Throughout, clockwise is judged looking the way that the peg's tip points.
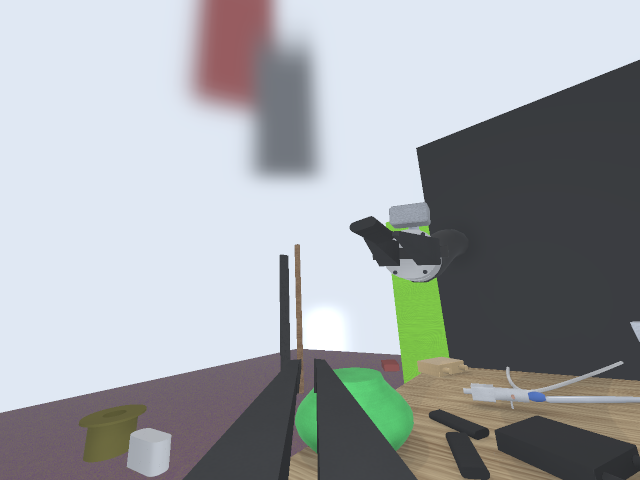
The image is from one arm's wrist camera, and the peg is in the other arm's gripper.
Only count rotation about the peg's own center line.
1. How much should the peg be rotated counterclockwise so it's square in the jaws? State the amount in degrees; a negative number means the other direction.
+14
